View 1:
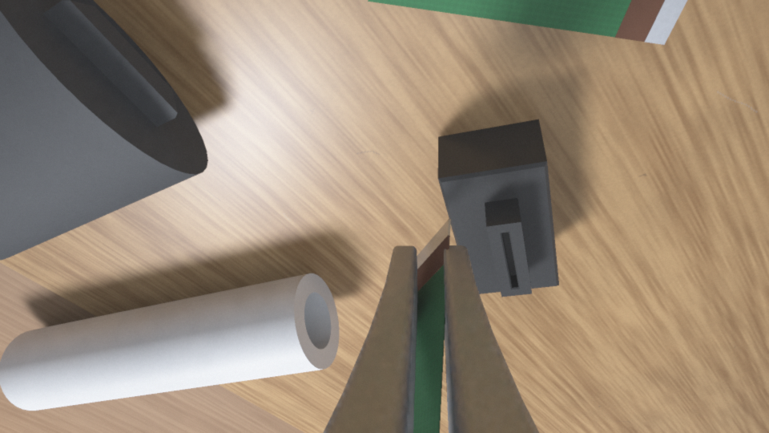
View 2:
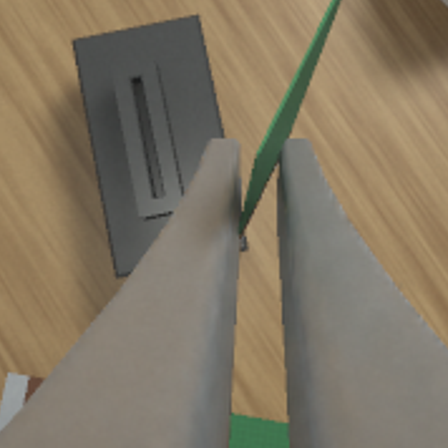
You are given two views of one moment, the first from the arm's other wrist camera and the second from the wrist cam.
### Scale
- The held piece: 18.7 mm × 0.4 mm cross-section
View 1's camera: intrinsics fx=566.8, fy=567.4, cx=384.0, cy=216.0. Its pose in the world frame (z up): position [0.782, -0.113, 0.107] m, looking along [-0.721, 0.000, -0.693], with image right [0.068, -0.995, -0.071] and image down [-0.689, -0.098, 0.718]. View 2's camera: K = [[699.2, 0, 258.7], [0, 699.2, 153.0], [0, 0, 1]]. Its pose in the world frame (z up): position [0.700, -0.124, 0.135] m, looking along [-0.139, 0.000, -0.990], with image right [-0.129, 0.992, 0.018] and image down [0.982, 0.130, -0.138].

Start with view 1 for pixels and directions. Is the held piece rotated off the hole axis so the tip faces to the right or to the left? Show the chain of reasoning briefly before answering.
Tip at (429, 242)
30 mm back along its center line: (419, 378)
If it were straight, that would be at (427, 370)
The difference has a component of 9.4 px to the left
At about 5.6 px/mm, that's 9.4 / 5.6 = 1.7 mm
Its tail end leans asin(1.7 / 30) = 3° that way, so its tip points to the right
Final answer: Right

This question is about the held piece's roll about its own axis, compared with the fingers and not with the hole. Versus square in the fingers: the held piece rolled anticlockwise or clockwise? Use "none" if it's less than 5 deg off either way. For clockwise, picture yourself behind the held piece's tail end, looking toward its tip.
Clockwise

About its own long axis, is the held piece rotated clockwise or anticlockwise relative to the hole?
Clockwise

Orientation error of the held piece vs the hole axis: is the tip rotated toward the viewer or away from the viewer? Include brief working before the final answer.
If it were straight, the held piece would be seen about 48° from end-on
It's seen about 55° from end-on
Its tail end leans 55 - 48 = 7° away from the viewer, so its tip points toward the viewer
Final answer: Toward

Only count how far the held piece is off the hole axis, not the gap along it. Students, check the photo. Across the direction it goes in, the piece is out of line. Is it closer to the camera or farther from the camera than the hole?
Closer

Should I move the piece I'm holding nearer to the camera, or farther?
I should move it farther.
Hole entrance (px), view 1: (510, 262)
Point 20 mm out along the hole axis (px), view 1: (518, 339)
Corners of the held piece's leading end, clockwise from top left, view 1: (448, 219), (450, 220), (413, 262), (411, 261)
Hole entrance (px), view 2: (146, 136)
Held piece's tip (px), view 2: (259, 198)
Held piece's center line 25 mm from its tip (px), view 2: (272, 158)
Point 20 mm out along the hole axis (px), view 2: (125, 111)
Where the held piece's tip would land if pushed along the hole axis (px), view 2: (259, 200)
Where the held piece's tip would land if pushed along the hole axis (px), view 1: (430, 230)
